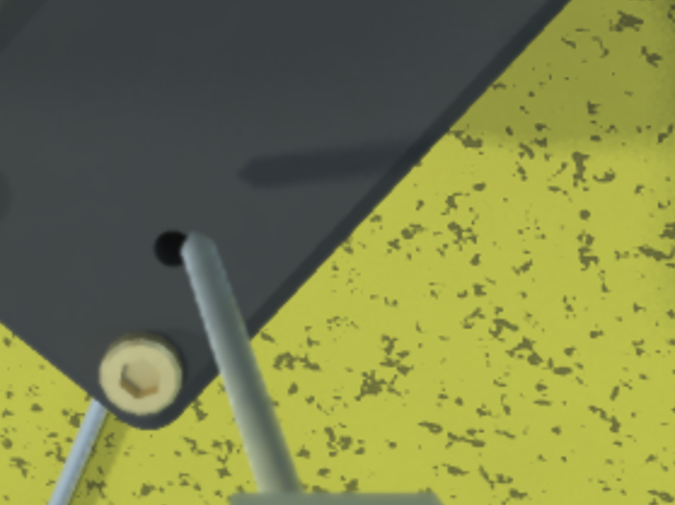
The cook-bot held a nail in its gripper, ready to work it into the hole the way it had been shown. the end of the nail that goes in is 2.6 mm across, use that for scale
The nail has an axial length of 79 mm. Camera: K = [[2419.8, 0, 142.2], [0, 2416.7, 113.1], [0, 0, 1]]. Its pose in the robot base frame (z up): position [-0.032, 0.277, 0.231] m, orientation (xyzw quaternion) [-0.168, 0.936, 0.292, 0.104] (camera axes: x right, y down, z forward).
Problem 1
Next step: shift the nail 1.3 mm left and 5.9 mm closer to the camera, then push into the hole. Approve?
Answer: Not yet. That move goes the wrong way. Swing the nail's tail end 11° left, pivoting on its leading end. Move the nail 1.3 mm left and 5.9 mm farther from the camera. Then guide it straight in.
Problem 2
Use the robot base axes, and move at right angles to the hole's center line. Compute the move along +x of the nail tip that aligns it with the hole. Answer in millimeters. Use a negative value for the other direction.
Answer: 0.3
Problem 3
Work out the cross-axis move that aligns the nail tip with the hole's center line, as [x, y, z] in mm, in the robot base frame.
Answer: [0.3, 5.7, 1.9]
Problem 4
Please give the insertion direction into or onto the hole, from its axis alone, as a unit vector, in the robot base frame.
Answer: [0.12, 0.31, -0.94]
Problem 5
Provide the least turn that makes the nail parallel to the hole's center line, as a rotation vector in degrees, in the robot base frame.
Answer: [-2, 10, 3]
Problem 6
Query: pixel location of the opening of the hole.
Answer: (173,248)
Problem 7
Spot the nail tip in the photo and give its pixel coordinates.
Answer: (193,233)
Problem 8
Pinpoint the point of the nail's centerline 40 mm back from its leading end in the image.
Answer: (271,463)
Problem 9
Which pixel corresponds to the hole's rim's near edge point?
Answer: (176,230)
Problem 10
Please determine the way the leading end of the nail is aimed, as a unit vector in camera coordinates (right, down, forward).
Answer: [-0.10, -0.31, 0.95]
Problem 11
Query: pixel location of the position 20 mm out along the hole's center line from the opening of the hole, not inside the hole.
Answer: (154,340)
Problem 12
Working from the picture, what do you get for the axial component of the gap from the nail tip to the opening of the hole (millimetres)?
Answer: 11.7 mm
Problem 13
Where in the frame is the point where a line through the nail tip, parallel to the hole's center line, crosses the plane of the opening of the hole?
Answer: (202,185)
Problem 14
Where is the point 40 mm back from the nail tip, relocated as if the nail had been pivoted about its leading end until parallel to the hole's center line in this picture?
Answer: (152,451)
